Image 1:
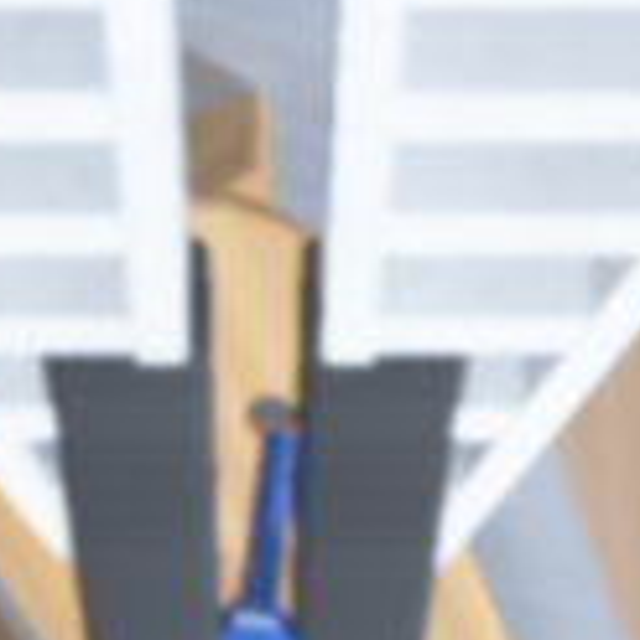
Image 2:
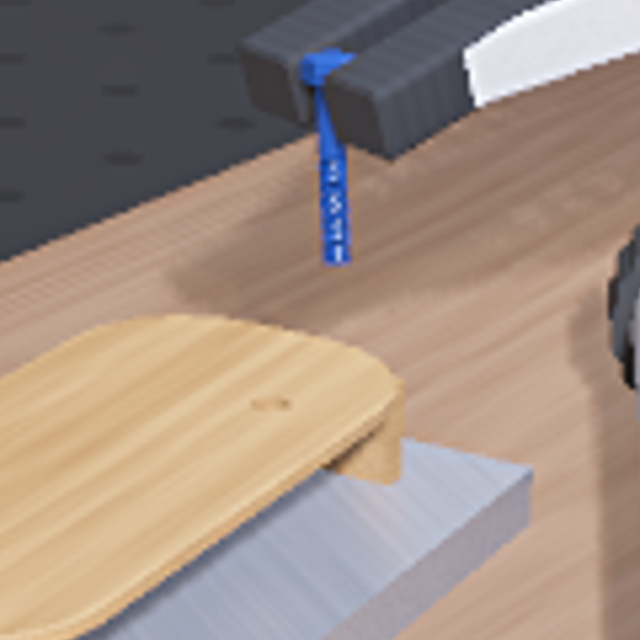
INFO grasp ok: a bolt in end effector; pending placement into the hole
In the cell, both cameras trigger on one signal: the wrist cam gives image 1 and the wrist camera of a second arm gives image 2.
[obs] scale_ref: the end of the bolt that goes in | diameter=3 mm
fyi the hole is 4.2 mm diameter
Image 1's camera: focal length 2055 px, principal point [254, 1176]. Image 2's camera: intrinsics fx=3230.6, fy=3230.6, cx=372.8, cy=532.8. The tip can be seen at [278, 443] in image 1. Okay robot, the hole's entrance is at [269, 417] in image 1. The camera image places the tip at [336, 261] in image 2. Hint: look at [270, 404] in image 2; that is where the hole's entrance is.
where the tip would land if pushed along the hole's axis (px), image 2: [333, 389]
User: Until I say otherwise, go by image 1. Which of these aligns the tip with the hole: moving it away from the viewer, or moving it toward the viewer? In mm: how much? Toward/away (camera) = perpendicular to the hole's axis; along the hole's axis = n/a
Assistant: 8.0 mm away
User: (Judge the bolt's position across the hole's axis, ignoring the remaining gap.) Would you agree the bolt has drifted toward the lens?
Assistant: Yes
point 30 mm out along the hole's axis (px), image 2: [275, 128]
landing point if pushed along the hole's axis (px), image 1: [277, 327]
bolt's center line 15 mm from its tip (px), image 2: [330, 120]
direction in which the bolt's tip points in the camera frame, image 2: [0.04, 0.93, 0.36]
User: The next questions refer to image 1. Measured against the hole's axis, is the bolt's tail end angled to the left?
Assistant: yes
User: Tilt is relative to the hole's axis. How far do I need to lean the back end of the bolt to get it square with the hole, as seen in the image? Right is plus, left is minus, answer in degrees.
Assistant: 5°
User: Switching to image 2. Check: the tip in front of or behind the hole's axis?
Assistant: behind
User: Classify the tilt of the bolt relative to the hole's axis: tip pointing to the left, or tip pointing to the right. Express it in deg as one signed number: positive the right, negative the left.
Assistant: 4
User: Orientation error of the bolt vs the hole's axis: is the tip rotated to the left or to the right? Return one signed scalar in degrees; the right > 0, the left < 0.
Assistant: 4
